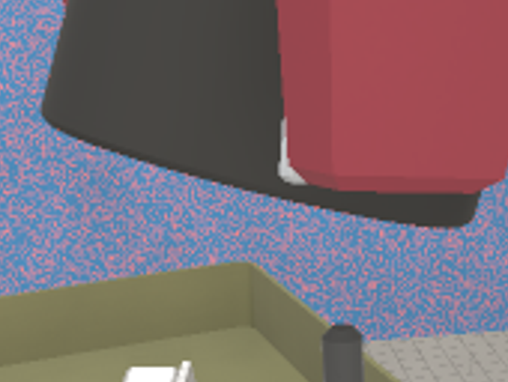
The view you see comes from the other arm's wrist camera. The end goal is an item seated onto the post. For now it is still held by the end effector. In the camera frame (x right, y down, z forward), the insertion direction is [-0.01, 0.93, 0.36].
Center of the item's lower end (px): (256, 166)
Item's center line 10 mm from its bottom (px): (280, 76)
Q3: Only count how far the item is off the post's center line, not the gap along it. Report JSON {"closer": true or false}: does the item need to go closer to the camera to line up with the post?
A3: {"closer": true}
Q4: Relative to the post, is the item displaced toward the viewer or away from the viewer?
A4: Away from the viewer
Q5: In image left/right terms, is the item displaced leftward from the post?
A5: Yes
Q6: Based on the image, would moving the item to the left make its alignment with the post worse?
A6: Yes
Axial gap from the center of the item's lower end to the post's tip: 17 mm
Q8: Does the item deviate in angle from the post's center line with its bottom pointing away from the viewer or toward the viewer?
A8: Toward
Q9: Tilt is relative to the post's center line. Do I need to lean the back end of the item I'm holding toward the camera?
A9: Yes.
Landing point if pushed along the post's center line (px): (263, 317)
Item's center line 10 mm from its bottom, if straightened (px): (253, 74)
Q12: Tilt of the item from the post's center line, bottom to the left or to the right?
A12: Left
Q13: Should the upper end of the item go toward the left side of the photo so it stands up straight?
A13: Yes
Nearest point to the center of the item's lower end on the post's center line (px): (338, 171)
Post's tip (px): (342, 326)
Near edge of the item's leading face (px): (254, 193)
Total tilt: 18°
